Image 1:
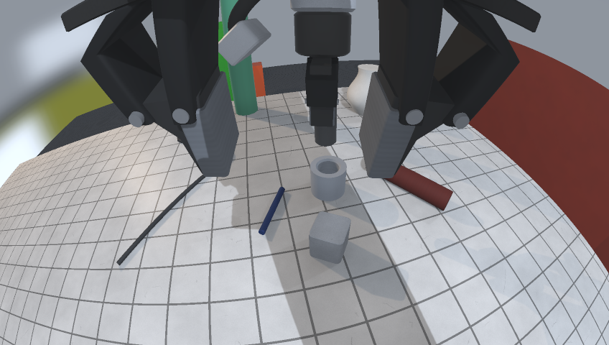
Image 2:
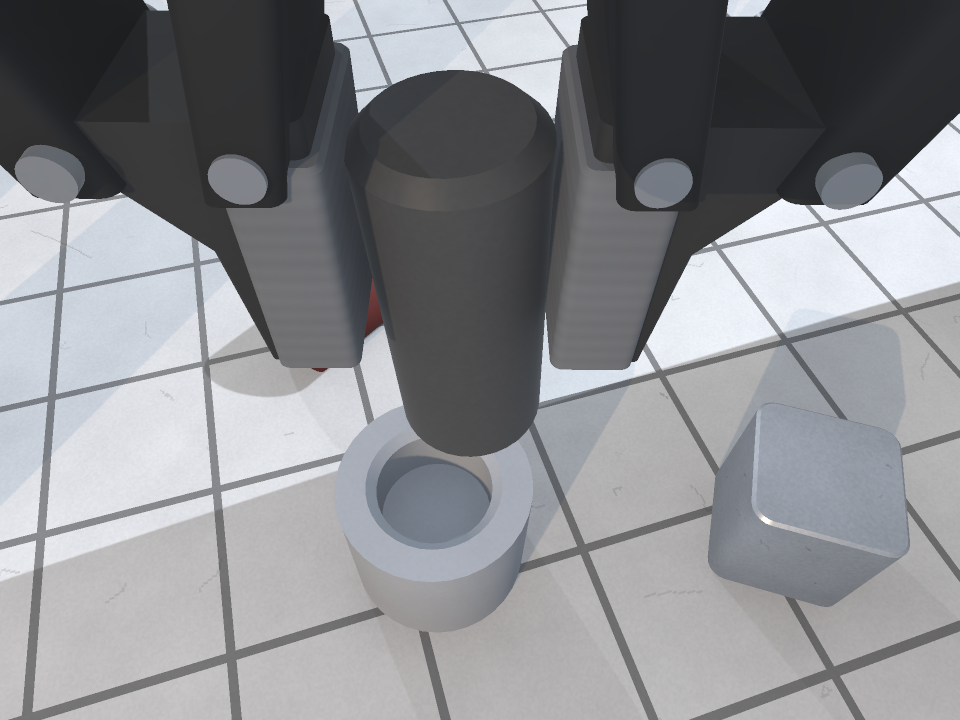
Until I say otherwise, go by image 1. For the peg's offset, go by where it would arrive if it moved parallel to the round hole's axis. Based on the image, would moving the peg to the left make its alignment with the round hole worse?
Yes
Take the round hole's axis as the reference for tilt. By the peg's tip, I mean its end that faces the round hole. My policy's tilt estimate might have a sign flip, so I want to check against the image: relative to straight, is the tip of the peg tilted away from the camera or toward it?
The tip is tilted toward the camera.
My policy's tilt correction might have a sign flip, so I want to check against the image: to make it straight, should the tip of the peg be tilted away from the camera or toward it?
The tip should be tilted away from the camera.
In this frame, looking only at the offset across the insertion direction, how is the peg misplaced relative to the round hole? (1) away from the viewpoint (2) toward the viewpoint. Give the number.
2
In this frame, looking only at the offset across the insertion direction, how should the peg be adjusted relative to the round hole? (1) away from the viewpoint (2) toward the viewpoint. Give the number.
1
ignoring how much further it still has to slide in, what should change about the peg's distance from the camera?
make it farther
